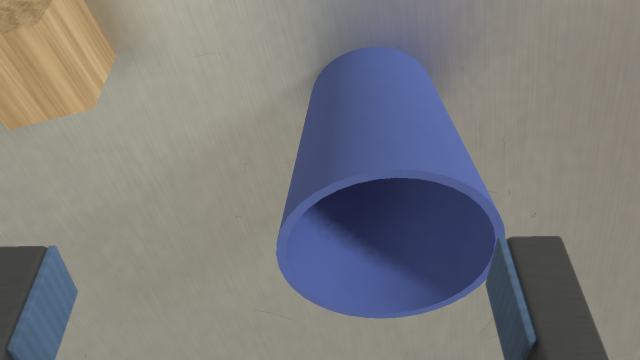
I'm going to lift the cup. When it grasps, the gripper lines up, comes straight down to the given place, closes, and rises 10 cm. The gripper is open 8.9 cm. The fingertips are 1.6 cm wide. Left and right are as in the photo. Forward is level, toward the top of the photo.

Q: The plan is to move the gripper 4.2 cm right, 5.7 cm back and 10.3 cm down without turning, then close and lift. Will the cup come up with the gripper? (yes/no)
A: no

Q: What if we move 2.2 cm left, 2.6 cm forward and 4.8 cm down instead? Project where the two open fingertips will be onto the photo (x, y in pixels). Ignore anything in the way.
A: (2, 40) and (376, 32)

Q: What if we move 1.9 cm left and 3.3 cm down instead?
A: (32, 163) and (388, 156)

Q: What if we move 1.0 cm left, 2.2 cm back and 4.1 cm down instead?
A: (97, 203) and (411, 197)

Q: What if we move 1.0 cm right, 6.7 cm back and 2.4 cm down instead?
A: (183, 343) and (467, 337)

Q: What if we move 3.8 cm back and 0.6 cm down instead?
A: (115, 341) and (458, 335)
